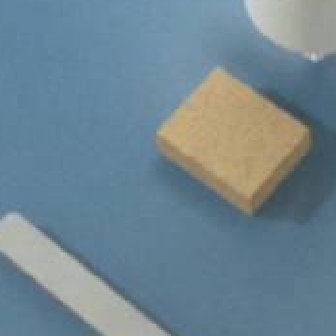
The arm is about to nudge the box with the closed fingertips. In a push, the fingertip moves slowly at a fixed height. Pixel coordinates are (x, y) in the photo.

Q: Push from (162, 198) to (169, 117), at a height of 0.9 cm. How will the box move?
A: It slides, and turns clockwise by about 25° (seen from above).
